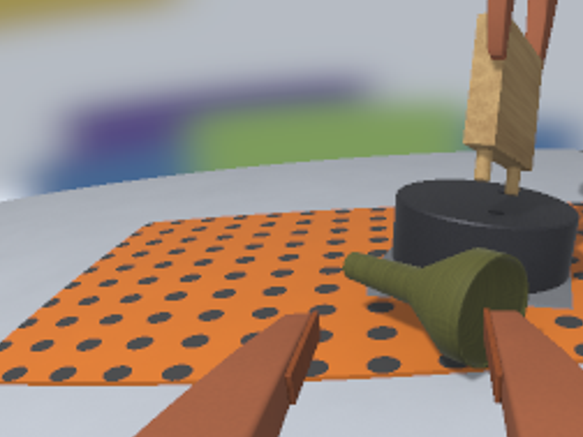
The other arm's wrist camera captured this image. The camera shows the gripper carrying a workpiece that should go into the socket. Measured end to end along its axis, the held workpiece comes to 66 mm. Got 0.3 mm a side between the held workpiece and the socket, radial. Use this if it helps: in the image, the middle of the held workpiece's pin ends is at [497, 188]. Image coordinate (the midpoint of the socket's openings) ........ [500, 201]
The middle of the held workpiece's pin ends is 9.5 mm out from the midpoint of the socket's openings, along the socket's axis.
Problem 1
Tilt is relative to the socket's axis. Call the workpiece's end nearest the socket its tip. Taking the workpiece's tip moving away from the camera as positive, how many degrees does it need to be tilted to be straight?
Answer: 19°
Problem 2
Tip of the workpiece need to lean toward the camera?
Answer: No
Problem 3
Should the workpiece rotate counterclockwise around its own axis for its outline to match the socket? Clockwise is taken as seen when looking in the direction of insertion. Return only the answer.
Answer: yes
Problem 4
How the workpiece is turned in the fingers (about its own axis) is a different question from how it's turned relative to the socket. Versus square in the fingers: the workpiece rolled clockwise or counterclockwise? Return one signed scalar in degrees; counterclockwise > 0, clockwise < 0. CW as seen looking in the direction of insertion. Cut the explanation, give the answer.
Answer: -5
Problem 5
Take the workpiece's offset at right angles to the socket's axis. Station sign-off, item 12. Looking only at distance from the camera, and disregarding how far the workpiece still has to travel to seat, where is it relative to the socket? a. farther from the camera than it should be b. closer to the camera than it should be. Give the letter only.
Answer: b
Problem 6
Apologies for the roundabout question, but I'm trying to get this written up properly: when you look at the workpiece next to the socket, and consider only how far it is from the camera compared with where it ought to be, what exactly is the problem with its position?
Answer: It's too close to the camera
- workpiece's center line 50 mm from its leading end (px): [510, 72]
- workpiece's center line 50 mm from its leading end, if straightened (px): [512, 66]
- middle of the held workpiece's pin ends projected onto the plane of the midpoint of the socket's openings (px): [494, 210]
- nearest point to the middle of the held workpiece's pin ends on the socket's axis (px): [503, 180]
